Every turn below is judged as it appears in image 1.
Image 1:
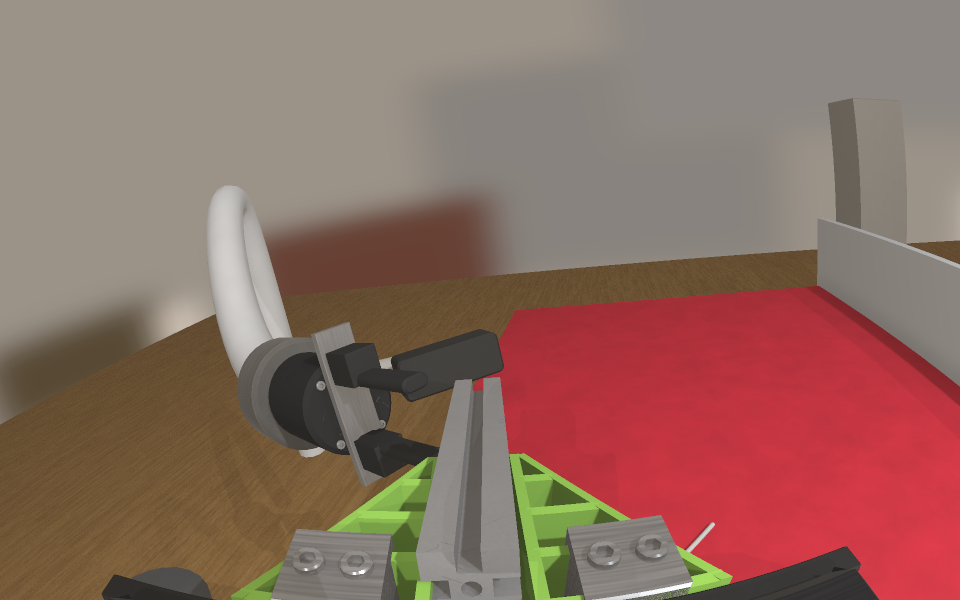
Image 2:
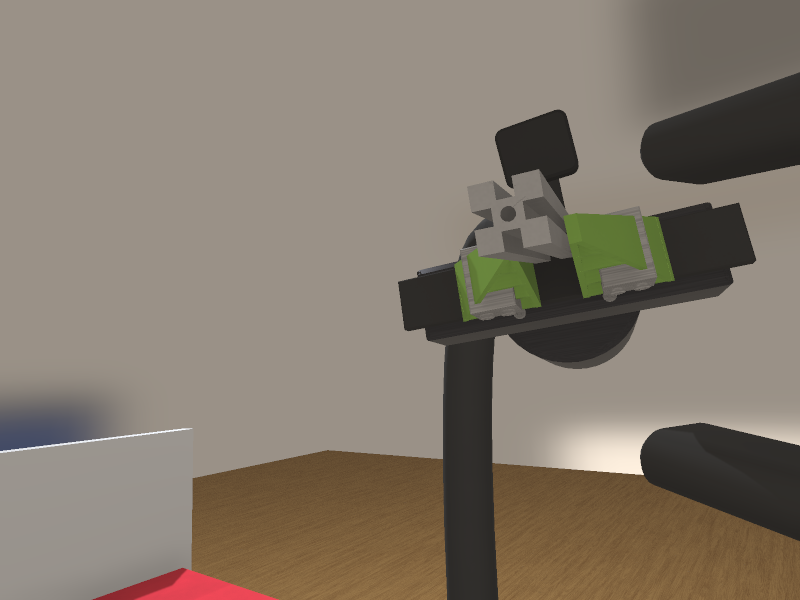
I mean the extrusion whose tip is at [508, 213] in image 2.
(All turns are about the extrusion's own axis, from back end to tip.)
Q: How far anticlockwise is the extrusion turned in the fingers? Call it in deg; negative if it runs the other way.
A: 3
